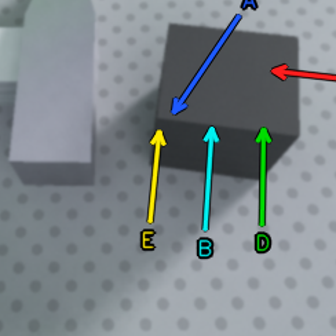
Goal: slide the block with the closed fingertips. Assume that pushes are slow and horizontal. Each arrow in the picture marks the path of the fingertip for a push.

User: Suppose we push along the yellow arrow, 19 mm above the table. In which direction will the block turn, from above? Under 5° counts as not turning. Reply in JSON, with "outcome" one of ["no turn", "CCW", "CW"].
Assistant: {"outcome": "CW"}
